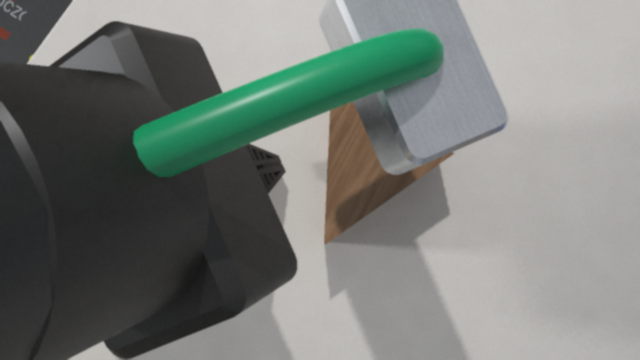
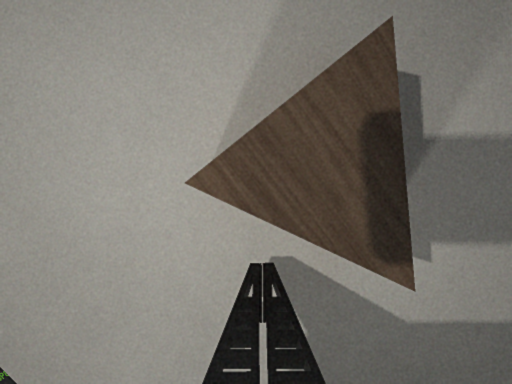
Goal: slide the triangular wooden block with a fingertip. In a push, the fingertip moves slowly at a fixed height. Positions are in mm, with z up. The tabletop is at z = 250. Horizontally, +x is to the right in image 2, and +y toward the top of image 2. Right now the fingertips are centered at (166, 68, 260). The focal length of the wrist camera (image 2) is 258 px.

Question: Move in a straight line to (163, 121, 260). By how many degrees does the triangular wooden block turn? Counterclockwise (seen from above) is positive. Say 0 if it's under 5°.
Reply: -36
